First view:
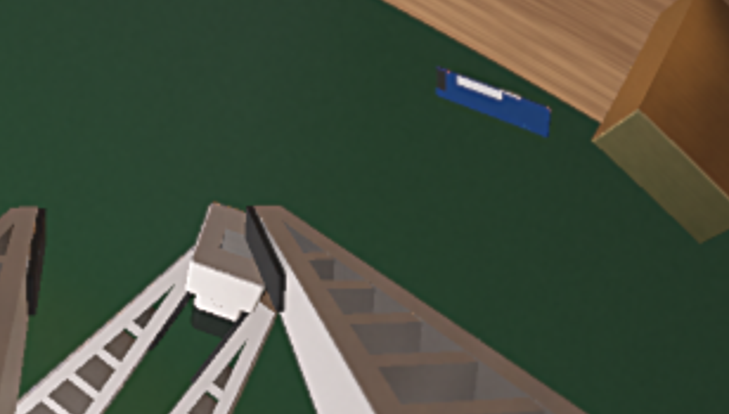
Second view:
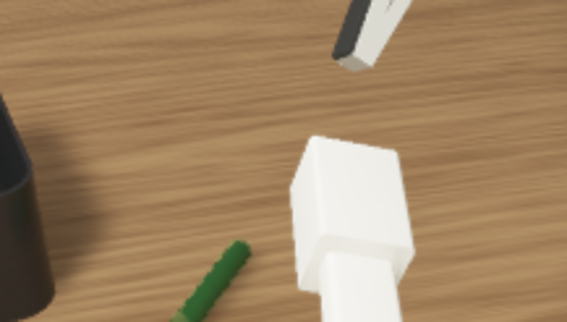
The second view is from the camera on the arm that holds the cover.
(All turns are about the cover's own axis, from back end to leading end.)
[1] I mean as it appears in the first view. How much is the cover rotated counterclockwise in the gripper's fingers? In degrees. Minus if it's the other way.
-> 17

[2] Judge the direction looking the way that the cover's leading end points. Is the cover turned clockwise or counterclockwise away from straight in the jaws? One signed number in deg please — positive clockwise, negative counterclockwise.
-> 17

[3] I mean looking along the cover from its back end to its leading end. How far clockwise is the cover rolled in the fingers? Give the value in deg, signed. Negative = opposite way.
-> 17

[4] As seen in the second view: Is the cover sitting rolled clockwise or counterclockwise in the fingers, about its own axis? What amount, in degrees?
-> Clockwise, 17°
